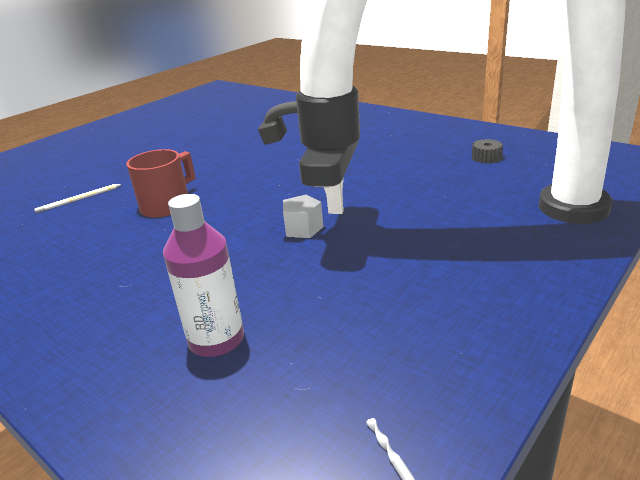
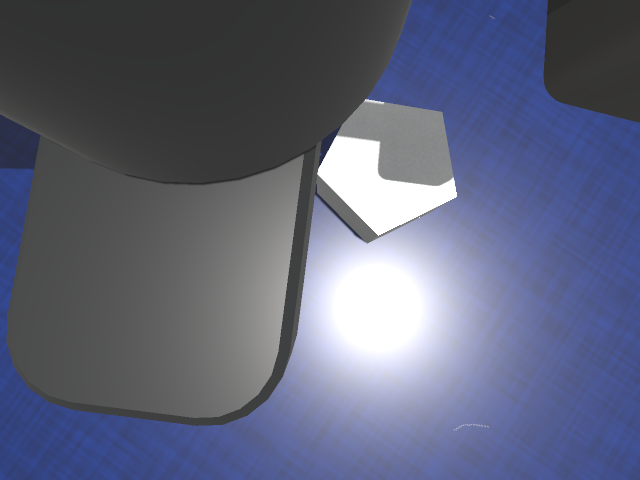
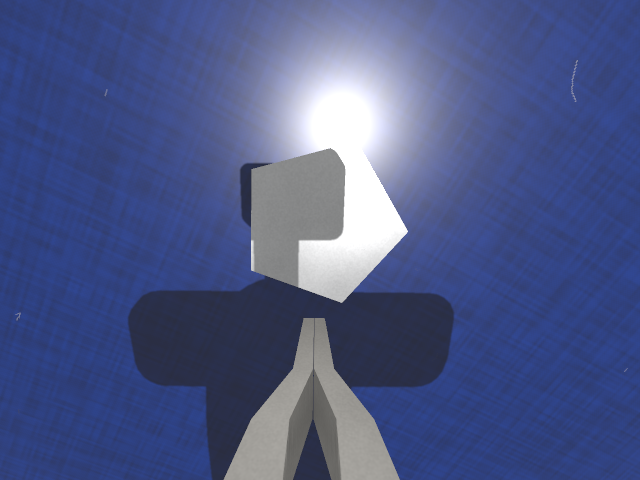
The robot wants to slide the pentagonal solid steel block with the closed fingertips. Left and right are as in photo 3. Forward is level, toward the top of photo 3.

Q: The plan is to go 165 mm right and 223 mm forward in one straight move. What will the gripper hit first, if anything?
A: The pentagonal solid steel block
